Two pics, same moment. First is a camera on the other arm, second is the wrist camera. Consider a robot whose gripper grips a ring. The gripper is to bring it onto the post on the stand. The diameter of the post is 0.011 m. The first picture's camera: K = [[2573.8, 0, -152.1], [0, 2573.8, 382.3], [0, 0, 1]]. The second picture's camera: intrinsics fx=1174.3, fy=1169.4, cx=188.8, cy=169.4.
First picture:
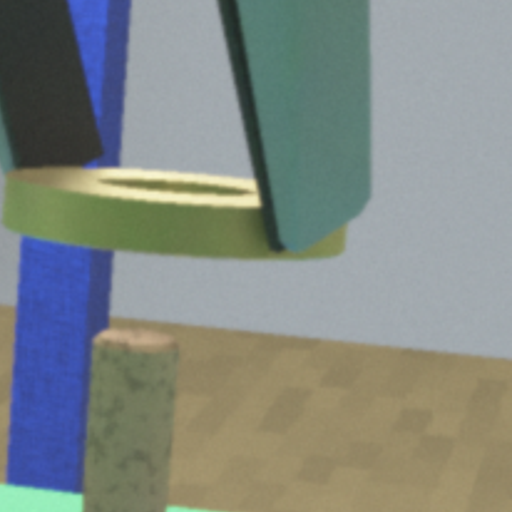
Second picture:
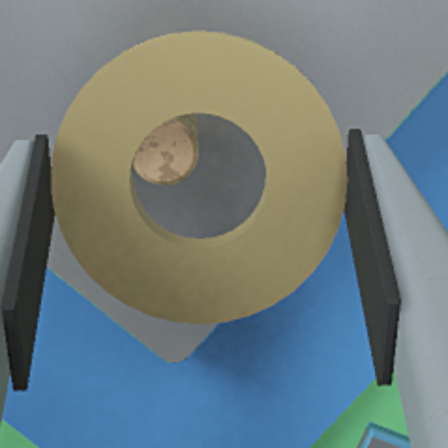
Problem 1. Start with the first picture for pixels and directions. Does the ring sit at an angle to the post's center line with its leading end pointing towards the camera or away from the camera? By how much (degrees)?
Towards, 4 degrees

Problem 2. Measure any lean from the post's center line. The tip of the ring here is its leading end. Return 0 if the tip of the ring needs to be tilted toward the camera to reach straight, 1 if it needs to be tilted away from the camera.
1

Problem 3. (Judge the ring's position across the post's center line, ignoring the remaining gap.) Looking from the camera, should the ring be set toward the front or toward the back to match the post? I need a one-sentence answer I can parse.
It should be set toward the back.

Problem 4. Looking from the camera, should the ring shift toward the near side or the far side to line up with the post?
Far side

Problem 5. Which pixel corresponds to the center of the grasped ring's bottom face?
x=171, y=237

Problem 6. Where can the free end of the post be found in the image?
x=136, y=336

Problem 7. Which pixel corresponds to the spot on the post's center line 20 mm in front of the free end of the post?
x=148, y=181

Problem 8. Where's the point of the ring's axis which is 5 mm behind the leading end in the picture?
x=175, y=197

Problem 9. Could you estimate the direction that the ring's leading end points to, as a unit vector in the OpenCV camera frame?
[-0.07, 0.98, 0.17]

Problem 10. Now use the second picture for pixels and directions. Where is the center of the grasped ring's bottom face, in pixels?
x=199, y=174

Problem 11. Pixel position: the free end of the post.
x=164, y=153

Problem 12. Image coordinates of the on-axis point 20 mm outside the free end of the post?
x=161, y=180

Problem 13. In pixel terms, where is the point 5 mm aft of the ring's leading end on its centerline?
x=198, y=179

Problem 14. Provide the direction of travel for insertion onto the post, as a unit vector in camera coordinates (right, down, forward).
[0.00, -0.21, 0.98]

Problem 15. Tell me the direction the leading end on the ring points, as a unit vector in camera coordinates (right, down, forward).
[0.03, -0.16, 0.99]

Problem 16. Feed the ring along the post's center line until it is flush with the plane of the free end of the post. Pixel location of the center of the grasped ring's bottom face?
x=198, y=155

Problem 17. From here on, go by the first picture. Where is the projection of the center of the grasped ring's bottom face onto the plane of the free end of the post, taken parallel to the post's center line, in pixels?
x=163, y=345
